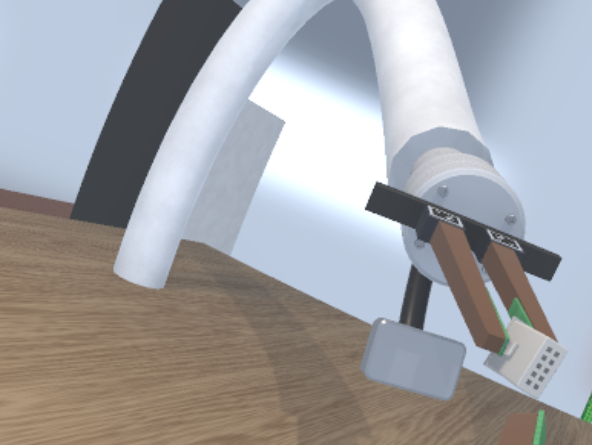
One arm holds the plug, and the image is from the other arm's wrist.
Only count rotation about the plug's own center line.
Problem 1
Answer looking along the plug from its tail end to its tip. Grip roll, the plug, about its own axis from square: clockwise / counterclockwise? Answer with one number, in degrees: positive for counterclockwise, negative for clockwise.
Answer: 13
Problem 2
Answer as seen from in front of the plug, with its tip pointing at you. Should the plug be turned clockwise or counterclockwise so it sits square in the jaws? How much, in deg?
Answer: 13° counterclockwise
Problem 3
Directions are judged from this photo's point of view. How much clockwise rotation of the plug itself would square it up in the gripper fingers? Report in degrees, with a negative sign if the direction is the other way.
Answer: -13
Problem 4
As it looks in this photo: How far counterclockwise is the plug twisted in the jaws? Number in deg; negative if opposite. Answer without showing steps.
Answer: -13
